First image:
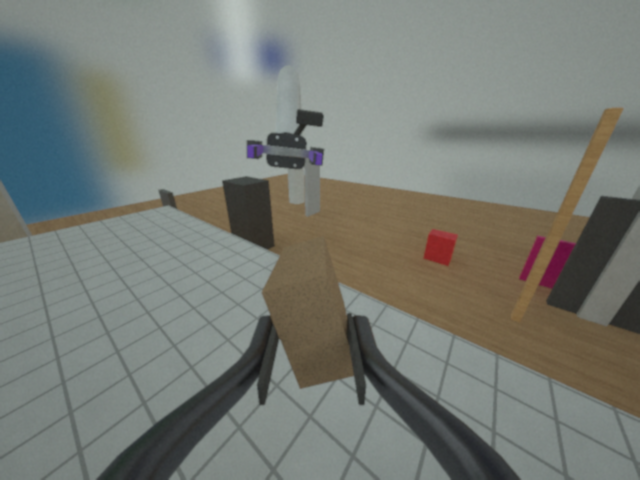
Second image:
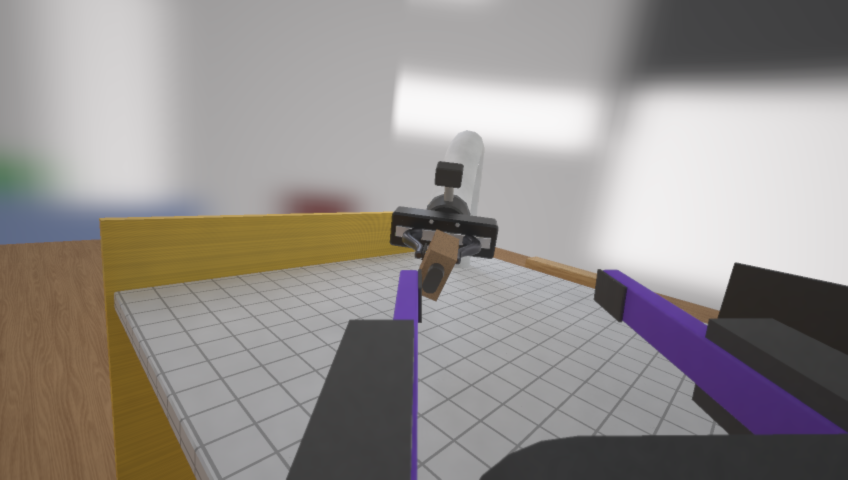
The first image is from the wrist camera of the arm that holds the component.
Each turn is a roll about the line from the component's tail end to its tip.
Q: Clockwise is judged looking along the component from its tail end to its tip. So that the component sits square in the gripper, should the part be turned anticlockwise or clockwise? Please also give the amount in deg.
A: 17 degrees clockwise

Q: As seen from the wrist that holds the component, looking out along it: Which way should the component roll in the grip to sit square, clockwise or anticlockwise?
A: Clockwise
